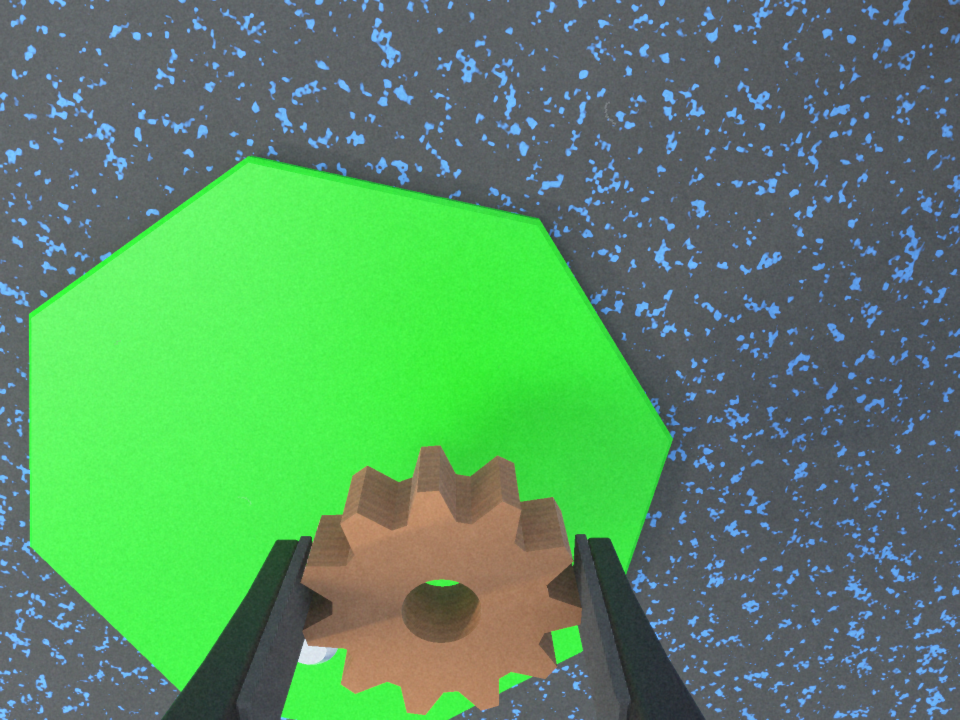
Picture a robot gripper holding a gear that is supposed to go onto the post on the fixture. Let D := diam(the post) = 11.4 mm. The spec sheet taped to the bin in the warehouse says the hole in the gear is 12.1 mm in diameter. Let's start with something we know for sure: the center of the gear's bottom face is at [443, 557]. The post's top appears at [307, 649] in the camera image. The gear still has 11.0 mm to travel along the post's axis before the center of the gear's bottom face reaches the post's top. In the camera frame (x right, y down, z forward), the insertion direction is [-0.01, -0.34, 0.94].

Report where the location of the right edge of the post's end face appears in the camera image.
[326, 652]
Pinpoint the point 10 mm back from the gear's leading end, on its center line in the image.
[442, 599]
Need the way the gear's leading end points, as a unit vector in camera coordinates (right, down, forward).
[-0.03, -0.38, 0.92]
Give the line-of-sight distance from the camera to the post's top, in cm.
15.1 cm
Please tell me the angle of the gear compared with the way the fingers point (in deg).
2
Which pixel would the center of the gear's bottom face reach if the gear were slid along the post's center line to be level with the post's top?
[445, 520]
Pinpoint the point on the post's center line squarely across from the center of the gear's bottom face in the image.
[294, 694]
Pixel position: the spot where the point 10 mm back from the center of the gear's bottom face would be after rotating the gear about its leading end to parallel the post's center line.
[440, 597]
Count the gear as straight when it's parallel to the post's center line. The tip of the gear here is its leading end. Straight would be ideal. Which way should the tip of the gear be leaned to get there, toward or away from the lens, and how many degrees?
Away from the lens, 2°
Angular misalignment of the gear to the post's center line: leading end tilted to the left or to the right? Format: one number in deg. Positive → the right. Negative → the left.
-1
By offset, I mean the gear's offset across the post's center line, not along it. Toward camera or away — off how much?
34.3 mm toward the camera.
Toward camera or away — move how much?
34.3 mm away from the camera.
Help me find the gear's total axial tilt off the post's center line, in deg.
2
